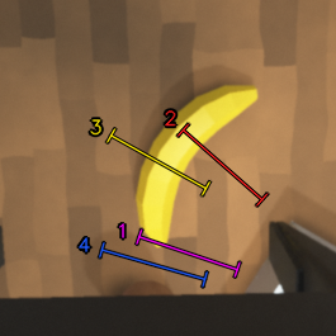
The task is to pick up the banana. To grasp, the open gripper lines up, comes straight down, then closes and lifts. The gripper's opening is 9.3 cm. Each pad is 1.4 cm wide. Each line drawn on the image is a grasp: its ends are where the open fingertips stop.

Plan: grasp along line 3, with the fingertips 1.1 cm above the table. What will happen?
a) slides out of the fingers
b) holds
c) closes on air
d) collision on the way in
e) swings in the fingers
b
